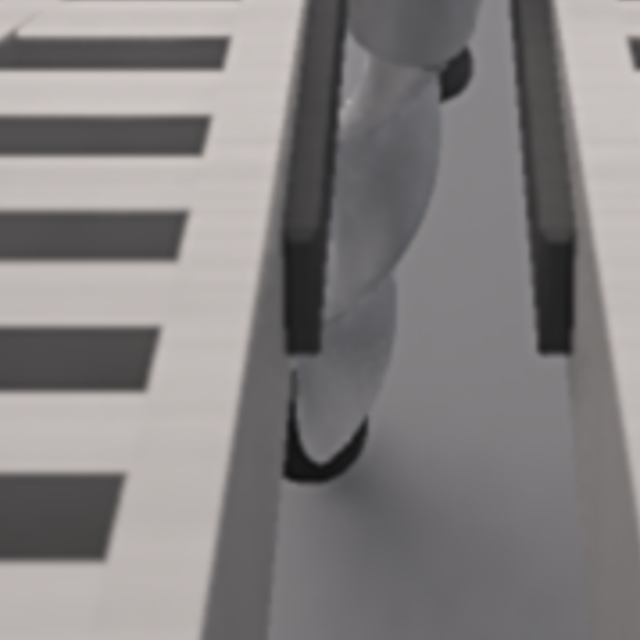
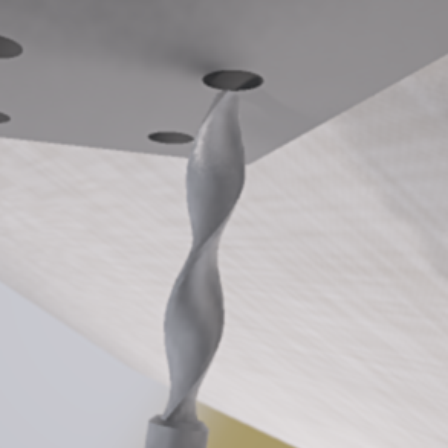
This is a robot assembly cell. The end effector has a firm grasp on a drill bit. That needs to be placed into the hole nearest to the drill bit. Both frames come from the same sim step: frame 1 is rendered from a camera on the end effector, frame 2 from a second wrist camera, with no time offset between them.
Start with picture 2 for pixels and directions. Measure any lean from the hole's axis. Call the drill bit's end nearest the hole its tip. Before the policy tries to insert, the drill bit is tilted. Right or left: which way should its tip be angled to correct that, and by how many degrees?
Left, 6 degrees
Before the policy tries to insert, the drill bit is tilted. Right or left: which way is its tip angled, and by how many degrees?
Right, 6 degrees
